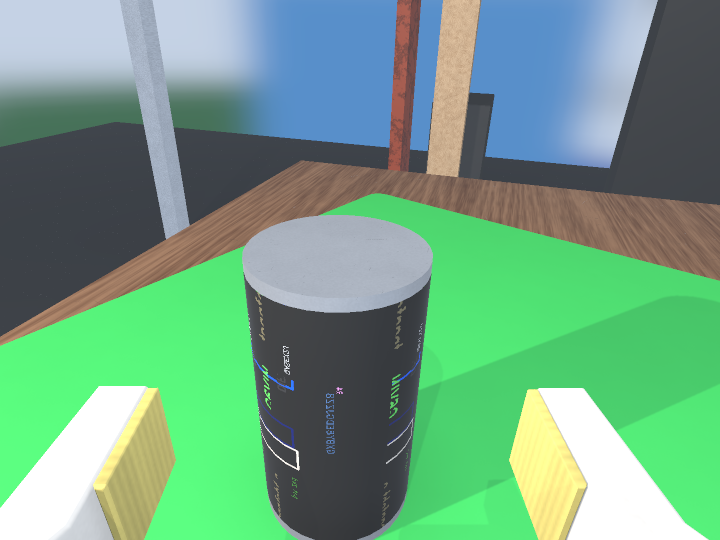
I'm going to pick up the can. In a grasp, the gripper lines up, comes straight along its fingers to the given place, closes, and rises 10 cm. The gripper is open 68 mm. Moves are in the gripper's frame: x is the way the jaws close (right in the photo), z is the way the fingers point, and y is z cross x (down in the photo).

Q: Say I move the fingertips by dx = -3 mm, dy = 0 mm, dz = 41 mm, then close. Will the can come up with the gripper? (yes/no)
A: no
